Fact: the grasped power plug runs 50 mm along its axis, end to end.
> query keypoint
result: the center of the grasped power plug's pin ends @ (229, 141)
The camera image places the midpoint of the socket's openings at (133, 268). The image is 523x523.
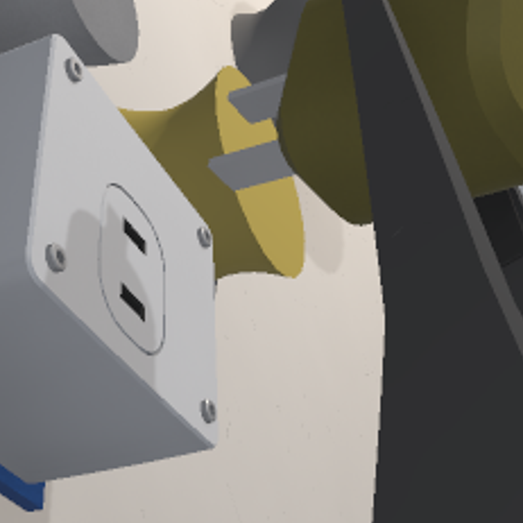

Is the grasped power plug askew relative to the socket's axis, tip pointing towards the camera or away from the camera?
away
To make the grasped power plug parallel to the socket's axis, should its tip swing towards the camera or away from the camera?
towards
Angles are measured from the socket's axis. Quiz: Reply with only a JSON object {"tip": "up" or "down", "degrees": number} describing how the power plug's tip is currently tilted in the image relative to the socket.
{"tip": "up", "degrees": 3}
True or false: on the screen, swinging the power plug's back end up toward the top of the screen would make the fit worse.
False
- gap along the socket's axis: 21 mm
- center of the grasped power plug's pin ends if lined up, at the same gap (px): (261, 230)
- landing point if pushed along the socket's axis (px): (103, 182)
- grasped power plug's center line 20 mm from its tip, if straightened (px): (355, 97)
